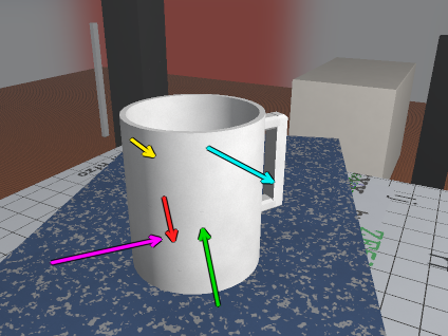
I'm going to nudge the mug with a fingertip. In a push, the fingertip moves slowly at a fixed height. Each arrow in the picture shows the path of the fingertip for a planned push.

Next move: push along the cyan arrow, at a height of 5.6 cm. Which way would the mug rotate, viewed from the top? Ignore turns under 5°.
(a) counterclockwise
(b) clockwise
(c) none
b
